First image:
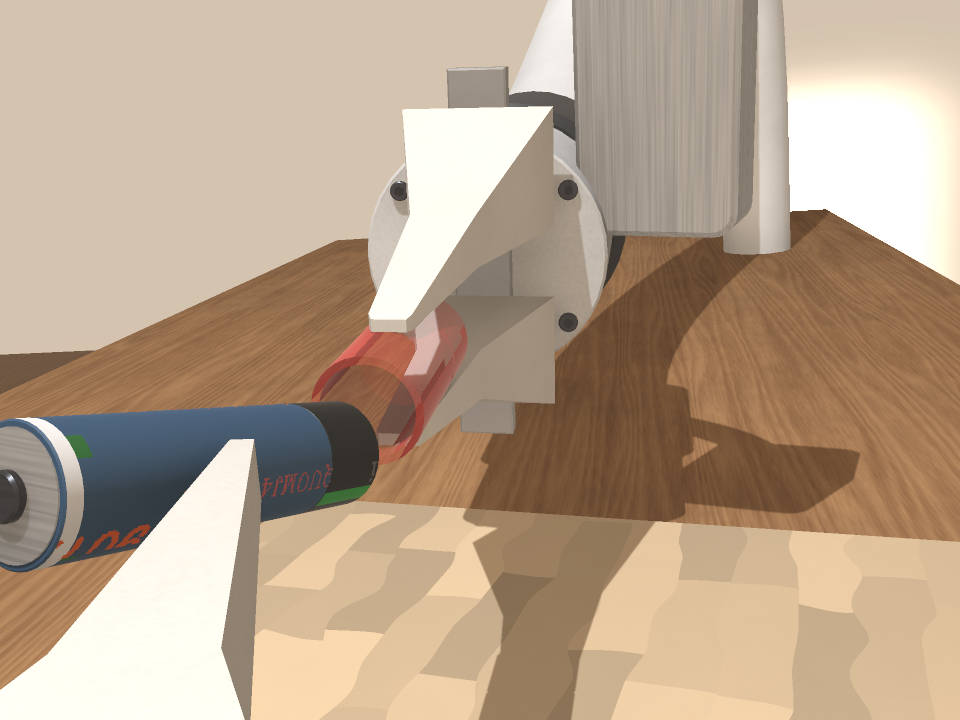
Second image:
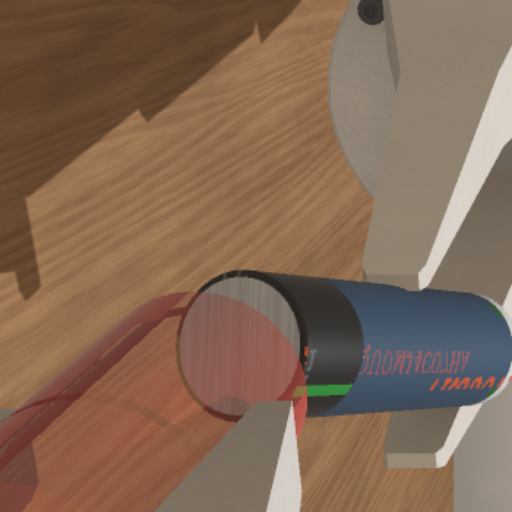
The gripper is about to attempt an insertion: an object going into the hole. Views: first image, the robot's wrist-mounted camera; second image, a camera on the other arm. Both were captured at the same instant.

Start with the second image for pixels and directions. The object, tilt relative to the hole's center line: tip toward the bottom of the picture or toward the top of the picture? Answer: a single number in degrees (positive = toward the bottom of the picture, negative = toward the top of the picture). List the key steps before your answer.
Tip at [238, 345]
50 mm back along its center line: [467, 349]
If it were straight, that would be at [349, 217]
The difference has a component of 120.4 px toward the bottom of the picture
At about 7.57 px/mm, that's 120.4 / 7.57 = 15.9 mm
Its rear end leans asin(15.9 / 50) = 19° that way, so its tip points toward the top of the picture
So: -19

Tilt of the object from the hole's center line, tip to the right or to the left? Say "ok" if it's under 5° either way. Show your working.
Tip at [238, 345]
50 mm back along its center line: [467, 349]
If it were straight, that would be at [349, 217]
The difference has a component of 119.2 px to the right
At about 7.88 px/mm, that's 119.2 / 7.88 = 15.1 mm
Its rear end leans asin(15.1 / 50) = 18° that way, so its tip points to the left
So: Left

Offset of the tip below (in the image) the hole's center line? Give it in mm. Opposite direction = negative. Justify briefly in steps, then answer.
Tip at [238, 345], hole at [202, 391]
Gap along the axis ≈ 13.4 mm
Pushed straight in, it lands at [193, 397]
Its miss has a component of 6.0 px toward the bottom of the picture
Scale that way ≈ 11.22 px/mm
Offset = 6.0 / 11.22 = 0.5 mm
So: 0.5
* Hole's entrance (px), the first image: [367, 412]
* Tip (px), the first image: [337, 452]
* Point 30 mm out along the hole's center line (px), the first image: [300, 501]
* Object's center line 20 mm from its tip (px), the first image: [236, 466]
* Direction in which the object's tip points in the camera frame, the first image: [0.48, 0.00, 0.88]
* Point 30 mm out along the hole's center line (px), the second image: [290, 289]
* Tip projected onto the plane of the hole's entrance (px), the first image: [364, 416]

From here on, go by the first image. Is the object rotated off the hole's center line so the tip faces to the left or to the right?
Right
